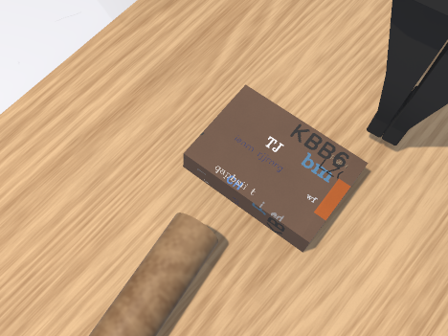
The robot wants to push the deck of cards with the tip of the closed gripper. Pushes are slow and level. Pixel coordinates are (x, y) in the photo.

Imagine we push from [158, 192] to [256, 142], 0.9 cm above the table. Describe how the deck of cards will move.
It slides, and turns clockwise by about 30° (seen from above).
